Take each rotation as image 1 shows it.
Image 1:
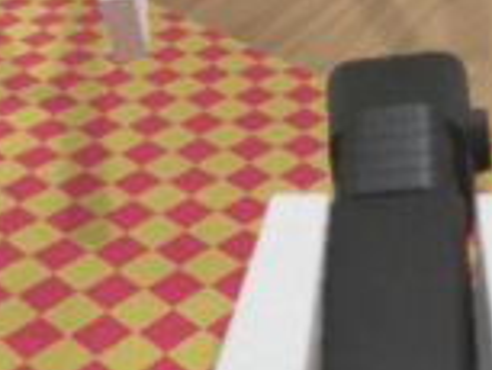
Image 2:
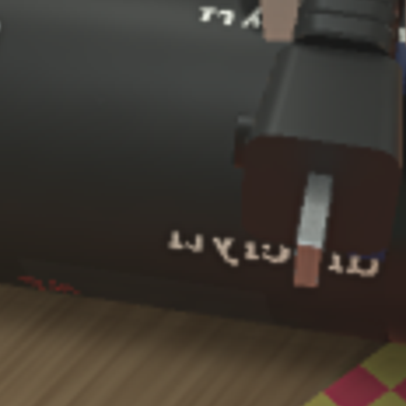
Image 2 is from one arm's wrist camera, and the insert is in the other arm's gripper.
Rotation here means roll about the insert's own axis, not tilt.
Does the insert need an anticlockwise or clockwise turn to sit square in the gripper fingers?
clockwise
